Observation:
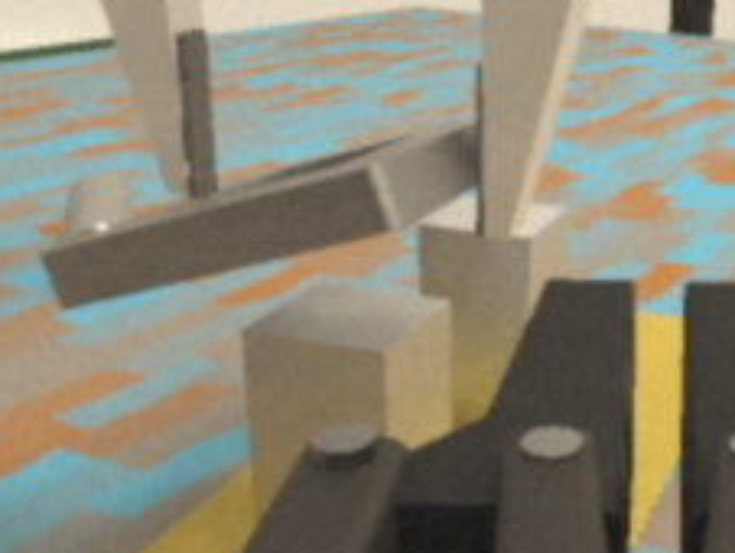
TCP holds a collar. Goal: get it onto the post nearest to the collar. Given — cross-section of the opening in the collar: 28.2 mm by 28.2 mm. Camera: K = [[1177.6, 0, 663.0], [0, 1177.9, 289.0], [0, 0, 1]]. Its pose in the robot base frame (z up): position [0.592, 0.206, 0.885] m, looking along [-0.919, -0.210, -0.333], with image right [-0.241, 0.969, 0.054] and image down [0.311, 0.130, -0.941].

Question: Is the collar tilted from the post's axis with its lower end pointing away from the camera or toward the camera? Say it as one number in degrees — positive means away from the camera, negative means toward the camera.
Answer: -10
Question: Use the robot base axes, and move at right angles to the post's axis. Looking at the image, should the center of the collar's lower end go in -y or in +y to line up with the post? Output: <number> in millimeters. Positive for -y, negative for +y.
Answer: -2.9
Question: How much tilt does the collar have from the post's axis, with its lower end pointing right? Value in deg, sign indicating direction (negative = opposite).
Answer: 17
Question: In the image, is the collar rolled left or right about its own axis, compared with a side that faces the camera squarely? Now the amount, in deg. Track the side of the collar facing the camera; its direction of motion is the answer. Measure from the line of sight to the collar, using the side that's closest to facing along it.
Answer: left, 34°
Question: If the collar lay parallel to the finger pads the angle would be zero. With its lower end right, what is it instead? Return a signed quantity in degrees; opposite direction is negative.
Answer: 20
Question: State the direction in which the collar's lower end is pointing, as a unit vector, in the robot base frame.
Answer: [0.01, 0.33, -0.94]
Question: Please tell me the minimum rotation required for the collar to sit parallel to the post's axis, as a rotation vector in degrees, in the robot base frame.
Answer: [-20, 1, 0]
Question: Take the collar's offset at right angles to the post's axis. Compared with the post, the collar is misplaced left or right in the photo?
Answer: Left
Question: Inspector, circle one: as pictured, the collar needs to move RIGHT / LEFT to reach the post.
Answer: Right
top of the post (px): (350, 314)
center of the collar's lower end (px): (327, 220)
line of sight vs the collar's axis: 84°
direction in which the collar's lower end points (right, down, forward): [0.27, 0.93, 0.24]
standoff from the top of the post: 16.8 mm
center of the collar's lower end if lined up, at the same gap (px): (347, 220)
